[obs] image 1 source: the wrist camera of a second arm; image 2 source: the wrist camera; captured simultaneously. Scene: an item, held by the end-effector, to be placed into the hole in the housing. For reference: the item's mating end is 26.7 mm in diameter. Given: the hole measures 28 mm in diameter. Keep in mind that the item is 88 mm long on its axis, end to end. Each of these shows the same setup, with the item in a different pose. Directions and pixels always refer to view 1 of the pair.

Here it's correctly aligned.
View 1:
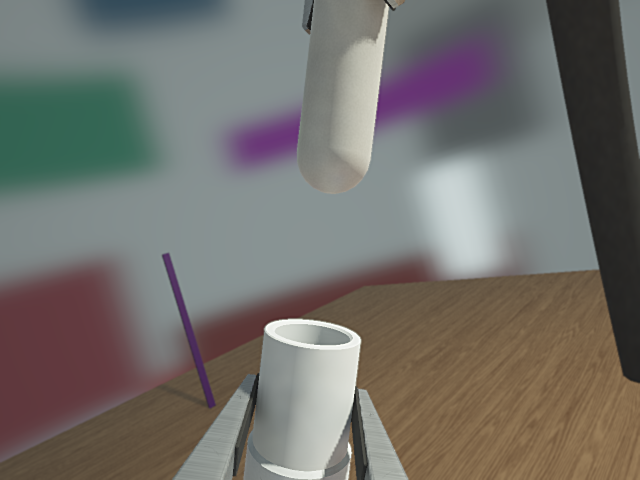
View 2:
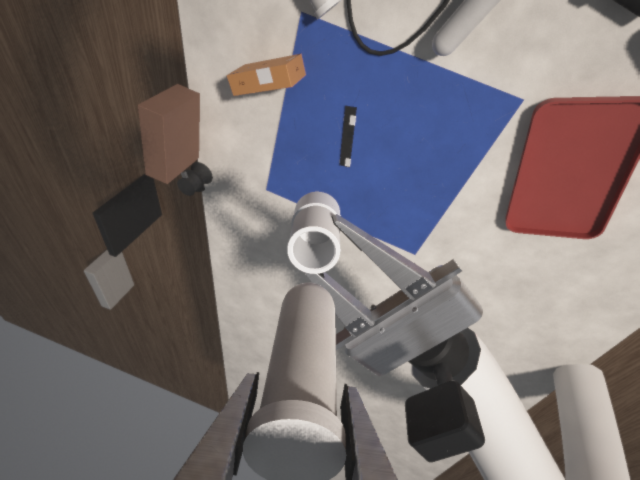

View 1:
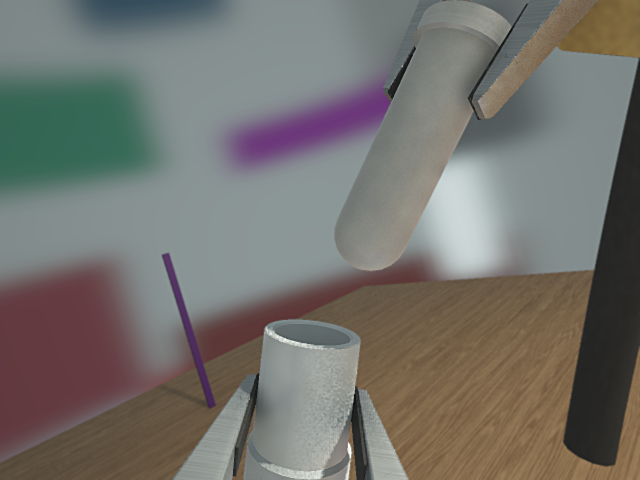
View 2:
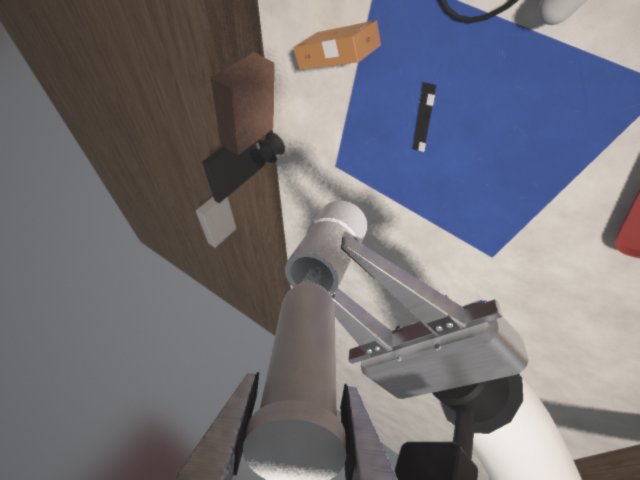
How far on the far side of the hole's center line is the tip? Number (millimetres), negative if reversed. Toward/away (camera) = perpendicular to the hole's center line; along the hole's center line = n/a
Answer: 2.3
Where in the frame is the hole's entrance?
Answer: [312, 332]
